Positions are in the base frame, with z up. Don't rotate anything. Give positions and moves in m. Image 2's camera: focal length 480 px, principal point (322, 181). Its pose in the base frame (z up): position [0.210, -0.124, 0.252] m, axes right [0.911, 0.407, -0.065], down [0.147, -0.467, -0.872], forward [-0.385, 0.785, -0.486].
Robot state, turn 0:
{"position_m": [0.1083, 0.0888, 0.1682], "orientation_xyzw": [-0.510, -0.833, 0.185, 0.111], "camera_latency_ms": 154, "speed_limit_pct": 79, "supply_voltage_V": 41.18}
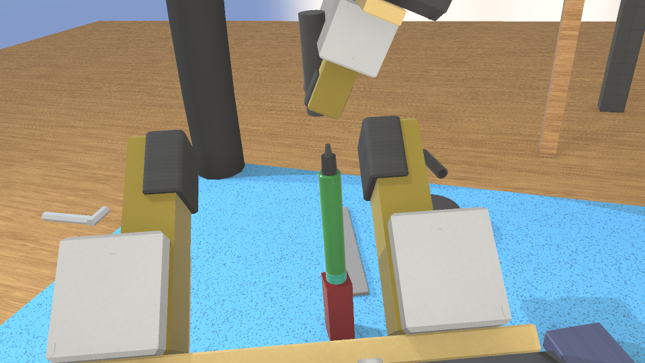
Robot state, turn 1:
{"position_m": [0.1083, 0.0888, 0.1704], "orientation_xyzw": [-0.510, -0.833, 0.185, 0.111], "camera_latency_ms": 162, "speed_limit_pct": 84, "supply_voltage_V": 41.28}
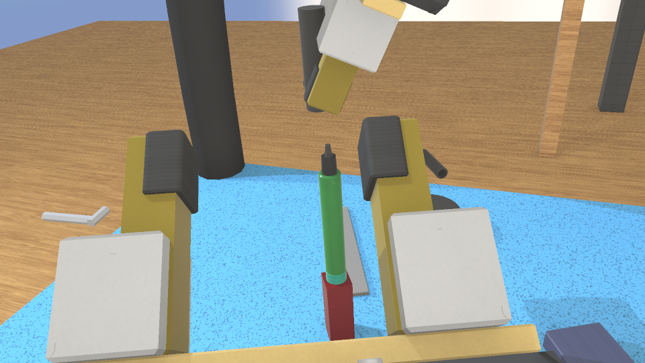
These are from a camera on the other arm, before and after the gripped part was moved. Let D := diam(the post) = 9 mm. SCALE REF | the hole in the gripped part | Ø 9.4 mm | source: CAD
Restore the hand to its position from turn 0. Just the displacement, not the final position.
[0.0000, 0.0000, -0.0022]
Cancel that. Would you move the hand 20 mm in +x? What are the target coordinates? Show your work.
Now at [0.1083, 0.0888, 0.1704]
Move by [0.0200, 0.0000, 0.0000]
x: 0.1083 + 0.0200 = 0.1283
y: 0.0888 + 0.0000 = 0.0888
z: 0.1704 + 0.0000 = 0.1704
Answer: [0.1283, 0.0888, 0.1704]
